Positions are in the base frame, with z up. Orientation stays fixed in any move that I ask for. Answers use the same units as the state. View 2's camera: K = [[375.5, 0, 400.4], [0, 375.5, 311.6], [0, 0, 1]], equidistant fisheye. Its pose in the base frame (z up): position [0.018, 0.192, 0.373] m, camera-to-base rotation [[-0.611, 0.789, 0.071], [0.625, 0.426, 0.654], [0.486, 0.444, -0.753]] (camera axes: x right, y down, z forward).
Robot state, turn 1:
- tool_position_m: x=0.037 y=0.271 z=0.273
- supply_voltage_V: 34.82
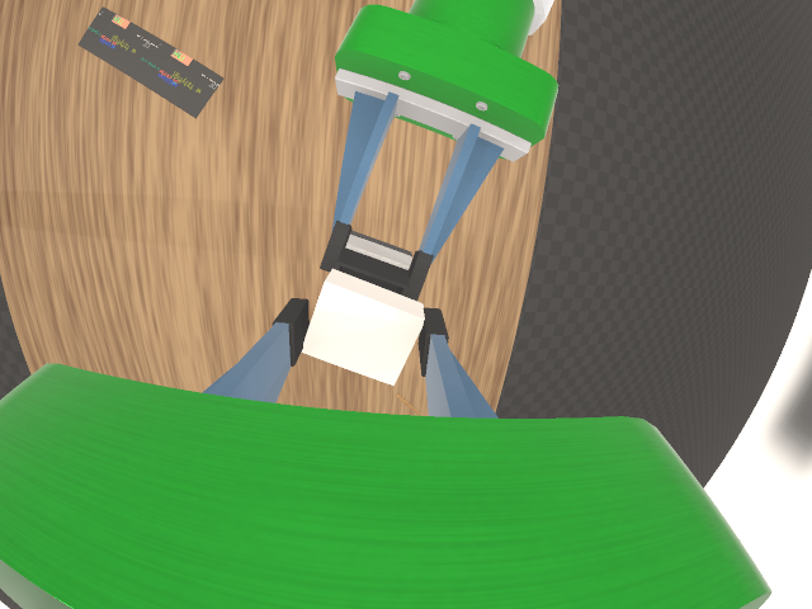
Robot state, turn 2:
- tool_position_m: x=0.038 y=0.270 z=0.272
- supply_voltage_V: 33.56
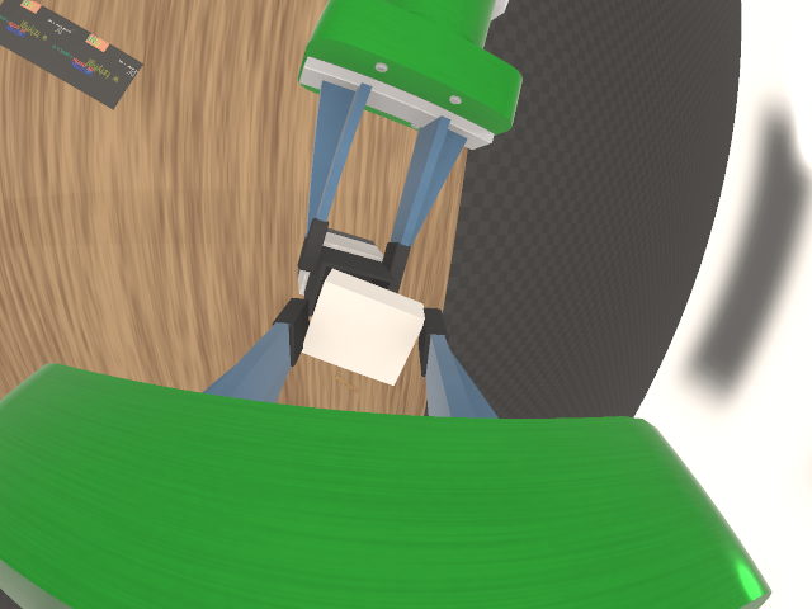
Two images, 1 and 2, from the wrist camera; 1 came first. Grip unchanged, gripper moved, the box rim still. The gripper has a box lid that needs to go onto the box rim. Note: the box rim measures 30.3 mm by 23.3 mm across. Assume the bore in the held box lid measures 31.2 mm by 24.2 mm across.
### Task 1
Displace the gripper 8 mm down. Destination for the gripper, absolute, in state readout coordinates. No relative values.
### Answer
x=0.038 y=0.270 z=0.264
